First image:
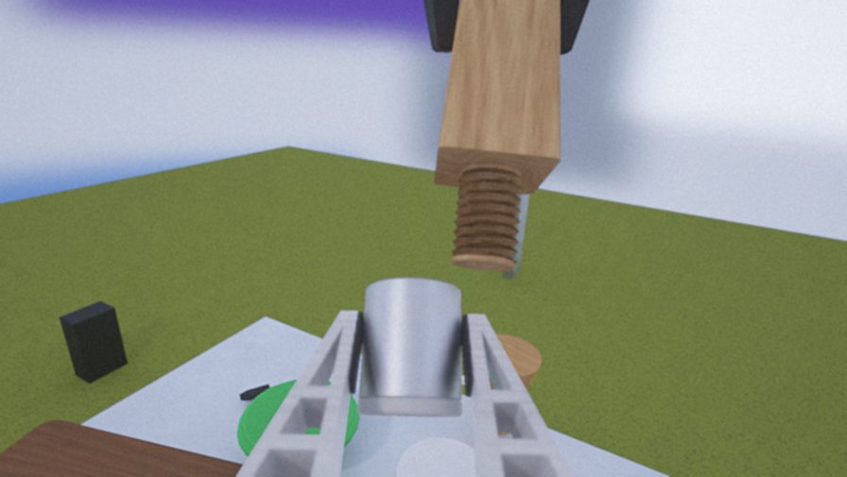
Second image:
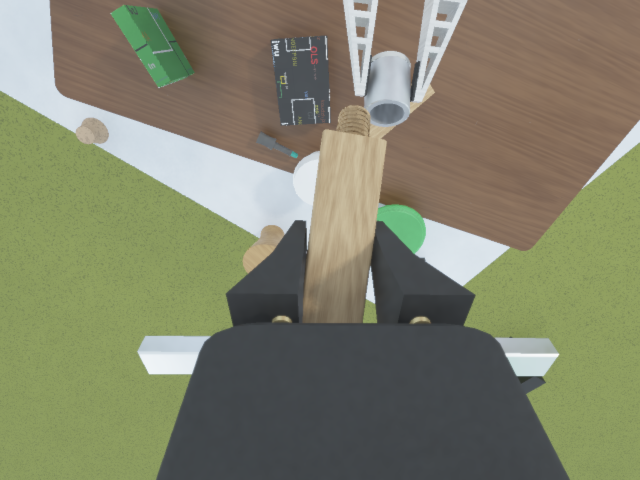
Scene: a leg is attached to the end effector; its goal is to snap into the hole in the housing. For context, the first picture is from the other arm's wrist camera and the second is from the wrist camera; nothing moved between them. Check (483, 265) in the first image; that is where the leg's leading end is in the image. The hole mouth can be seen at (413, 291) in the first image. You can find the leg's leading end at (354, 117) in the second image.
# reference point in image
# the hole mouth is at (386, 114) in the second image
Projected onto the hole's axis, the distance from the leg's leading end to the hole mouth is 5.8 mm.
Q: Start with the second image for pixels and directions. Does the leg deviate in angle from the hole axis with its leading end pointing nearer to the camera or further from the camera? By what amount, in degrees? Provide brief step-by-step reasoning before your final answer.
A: If it were straight, the leg would be seen about 56° from end-on
It's seen about 45° from end-on
Its tail end leans 56 - 45 = 11° nearer to the camera, so its leading end points further from the camera
=> 11 degrees further
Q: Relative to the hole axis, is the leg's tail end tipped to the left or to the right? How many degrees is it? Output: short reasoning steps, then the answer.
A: Leading end at (354, 117)
50 mm back along its center line: (343, 205)
If it were straight, that would be at (349, 214)
The difference has a component of 5.1 px to the left
At about 2.29 px/mm, that's 5.1 / 2.29 = 2.2 mm
Its tail end leans asin(2.2 / 50) = 3° that way, so its leading end points to the right
=> 3 degrees left
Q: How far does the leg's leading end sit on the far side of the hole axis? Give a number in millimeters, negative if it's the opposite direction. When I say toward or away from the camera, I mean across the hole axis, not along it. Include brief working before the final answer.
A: The second image: leading end at (354, 117), hole at (386, 114)
The first image: leading end at (483, 265), hole at (413, 291)
Let g be the gap along the axis, d the offset away from the second image's camera, and s the offset to the right in the second image
s ≈ -15.5 mm
In the second image it looks 0.7 mm out along the axis: 0.82 g + 0.57 d + 0.03 s = 0.7
In the first image it looks 6.5 mm out along the axis: 0.96 g - 0.26 d + 0.05 s = 6.5
Solving: g = 5.9 mm, d = -6.4 mm
=> -6.4
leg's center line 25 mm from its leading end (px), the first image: (491, 167)
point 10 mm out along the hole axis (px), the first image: (414, 252)
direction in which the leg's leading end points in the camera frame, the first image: [-0.11, 0.97, -0.20]
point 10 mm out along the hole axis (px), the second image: (386, 132)
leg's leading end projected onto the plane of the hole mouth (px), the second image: (355, 106)
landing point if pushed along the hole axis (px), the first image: (483, 289)
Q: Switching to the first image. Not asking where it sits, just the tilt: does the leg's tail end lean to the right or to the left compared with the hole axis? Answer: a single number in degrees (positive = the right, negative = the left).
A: 5
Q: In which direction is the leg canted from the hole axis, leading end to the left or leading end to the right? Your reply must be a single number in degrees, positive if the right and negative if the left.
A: -5
